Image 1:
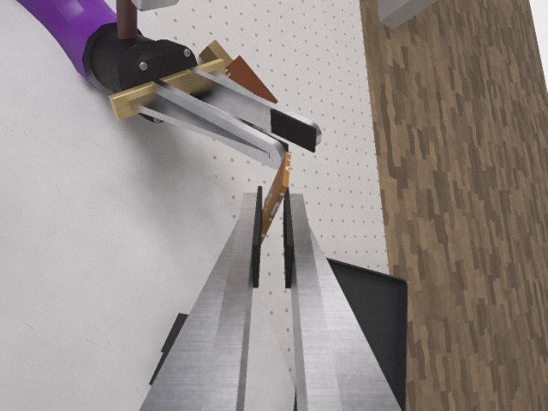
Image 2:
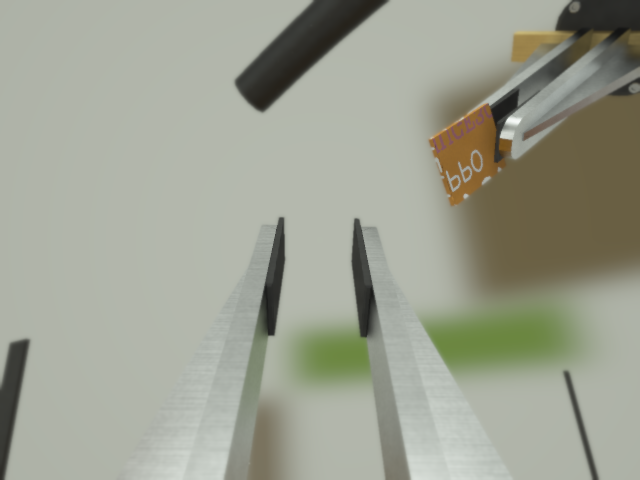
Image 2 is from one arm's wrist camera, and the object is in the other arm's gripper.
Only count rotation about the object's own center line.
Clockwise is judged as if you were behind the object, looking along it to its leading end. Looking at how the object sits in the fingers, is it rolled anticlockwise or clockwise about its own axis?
clockwise
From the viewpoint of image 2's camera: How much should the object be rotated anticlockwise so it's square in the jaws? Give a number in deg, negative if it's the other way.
-21
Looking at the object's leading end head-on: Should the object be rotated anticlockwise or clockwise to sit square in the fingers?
clockwise
